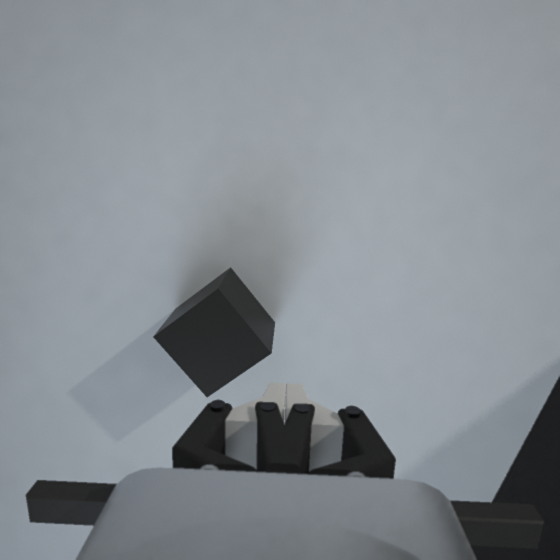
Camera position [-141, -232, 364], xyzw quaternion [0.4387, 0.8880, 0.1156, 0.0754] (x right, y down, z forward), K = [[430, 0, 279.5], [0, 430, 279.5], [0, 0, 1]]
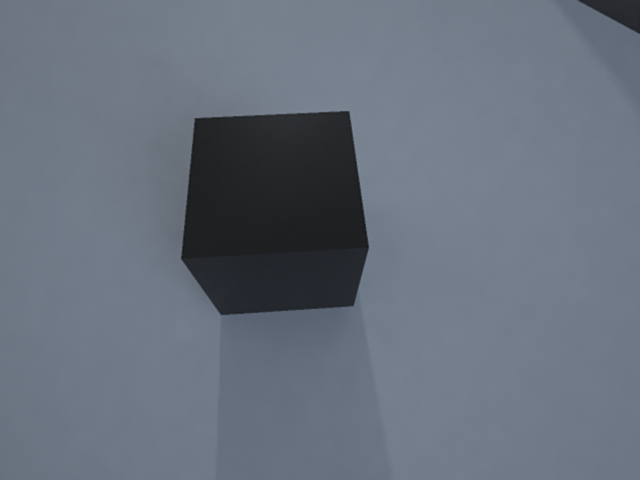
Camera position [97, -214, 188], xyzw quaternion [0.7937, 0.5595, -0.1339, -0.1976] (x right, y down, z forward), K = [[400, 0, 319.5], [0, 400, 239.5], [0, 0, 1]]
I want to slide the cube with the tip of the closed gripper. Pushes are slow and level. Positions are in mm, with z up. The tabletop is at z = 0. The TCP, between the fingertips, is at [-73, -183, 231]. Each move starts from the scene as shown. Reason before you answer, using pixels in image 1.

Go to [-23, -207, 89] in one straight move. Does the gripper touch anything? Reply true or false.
Path of the gripper's tip: [285, 406] to [217, 322]
Height above the table: 231 mm to 89 mm
Nothing is in the way.
Answer: false

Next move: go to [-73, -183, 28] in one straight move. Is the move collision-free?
Path of the gripper's tip: [285, 406] to [290, 266]
Height above the table: 231 mm to 28 mm
Nothing is in the way.
Answer: Yes.

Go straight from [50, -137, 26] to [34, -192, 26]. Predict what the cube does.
Center of mass: [219, 329]
Path: [247, 402] to [207, 356]
Looking along the push, its line passes 27 mm left of the center of mass.
Pushing on the left turns it clockwise.
Answer: It slides, and turns clockwise by about 35° (seen from above).
